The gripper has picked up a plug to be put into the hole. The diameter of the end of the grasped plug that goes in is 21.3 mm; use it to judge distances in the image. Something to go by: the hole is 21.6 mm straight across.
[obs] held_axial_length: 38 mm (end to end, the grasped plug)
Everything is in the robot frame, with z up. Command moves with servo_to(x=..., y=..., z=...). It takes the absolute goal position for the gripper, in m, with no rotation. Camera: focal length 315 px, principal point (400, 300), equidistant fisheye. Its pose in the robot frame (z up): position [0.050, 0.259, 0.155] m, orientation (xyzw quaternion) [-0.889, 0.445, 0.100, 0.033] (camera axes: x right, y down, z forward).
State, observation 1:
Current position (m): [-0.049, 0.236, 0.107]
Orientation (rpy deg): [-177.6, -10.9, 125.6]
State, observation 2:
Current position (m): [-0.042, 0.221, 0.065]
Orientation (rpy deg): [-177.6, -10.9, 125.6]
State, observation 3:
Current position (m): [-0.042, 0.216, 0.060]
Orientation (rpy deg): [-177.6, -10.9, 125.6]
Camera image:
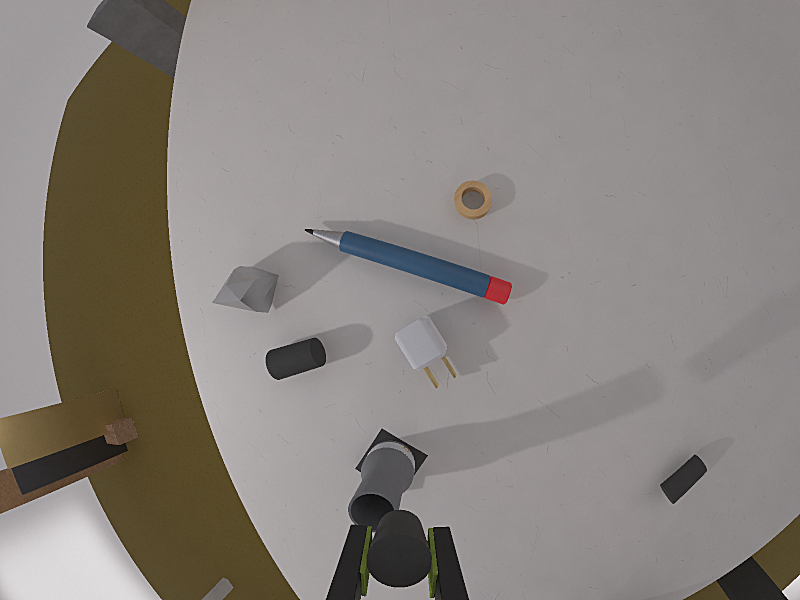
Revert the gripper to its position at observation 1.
servo_to(x=-0.049, y=0.236, z=0.107)

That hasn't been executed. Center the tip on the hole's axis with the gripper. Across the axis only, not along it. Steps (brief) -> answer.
Now at [-0.042, 0.216, 0.060]
Move by [-0.006, 0.013, 0.001]
x: -0.042 - 0.006 = -0.048
y: 0.216 + 0.013 = 0.229
z: 0.060 + 0.001 = 0.061
Final answer: servo_to(x=-0.048, y=0.229, z=0.061)
